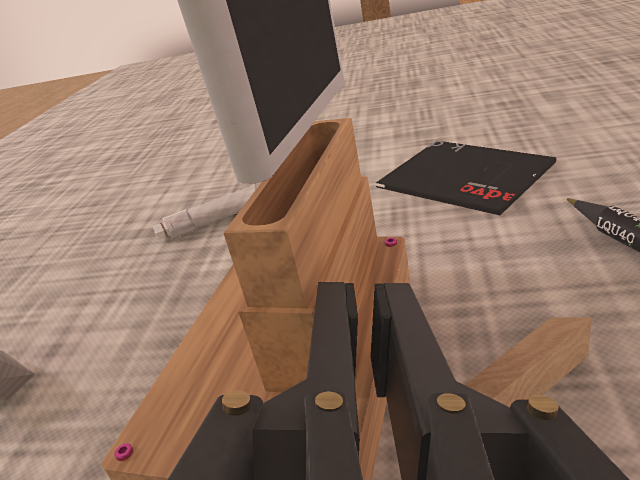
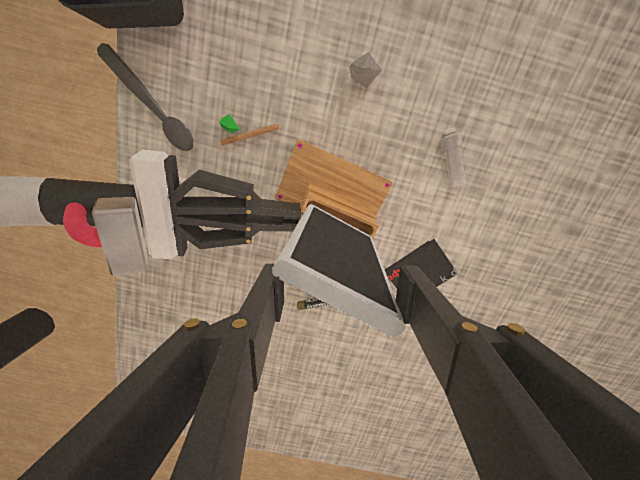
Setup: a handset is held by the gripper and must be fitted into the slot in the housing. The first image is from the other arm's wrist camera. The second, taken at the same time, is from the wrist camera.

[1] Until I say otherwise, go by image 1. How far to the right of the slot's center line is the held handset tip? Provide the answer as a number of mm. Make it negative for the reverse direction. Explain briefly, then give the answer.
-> Tip at (298, 123), slot at (298, 164)
Gap along the axis ≈ 13.0 mm
Pushed straight in, it lands at (307, 164)
Its miss has a component of 8.9 px to the right
Scale that way ≈ 3.28 px/mm
Offset = 8.9 / 3.28 = 2.7 mm
Final answer: 2.7

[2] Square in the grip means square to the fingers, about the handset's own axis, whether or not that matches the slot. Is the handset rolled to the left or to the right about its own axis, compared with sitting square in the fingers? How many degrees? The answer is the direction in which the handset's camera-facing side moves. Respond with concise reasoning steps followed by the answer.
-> Across its tip, its midline runs from (283, 124) to (314, 122)
Square in the fingers, that would run from (281, 127) to (314, 119)
So it's rolled about 27° to the left
Final answer: left, 27°

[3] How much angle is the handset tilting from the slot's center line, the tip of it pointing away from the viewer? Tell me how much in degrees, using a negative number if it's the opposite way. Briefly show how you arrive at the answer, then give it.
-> Tip at (298, 123)
30 mm back along its center line: (272, 16)
If it were straight, that would be at (274, 15)
The difference has a component of 0.8 px toward the viewer
At about 0.54 px/mm, that's 0.8 / 0.54 = 1.5 mm
Its rear end leans asin(1.5 / 30) = 3° that way, so its tip points away from the viewer
Final answer: 3

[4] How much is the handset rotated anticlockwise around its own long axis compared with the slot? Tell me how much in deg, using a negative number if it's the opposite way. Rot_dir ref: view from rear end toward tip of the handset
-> -5

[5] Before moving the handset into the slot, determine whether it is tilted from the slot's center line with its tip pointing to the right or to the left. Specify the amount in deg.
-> right, 1°

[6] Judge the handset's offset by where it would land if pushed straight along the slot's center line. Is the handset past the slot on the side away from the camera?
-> No

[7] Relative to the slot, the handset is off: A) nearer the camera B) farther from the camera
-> A

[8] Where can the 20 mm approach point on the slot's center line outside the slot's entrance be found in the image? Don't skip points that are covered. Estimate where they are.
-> (283, 101)

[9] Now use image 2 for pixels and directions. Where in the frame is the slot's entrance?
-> (340, 218)

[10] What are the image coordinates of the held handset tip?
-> (339, 225)

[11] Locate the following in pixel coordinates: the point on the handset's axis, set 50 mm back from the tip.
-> (339, 242)

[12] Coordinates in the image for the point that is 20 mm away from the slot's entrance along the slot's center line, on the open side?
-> (341, 224)

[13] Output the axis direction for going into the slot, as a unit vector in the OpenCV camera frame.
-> [0.02, -0.33, 0.94]

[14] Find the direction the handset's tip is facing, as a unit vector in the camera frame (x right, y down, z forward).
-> [0.07, -0.31, 0.95]

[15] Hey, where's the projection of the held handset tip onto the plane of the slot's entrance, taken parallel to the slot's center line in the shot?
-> (338, 221)

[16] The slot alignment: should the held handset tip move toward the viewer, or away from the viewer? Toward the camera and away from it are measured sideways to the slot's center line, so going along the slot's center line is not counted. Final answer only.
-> toward
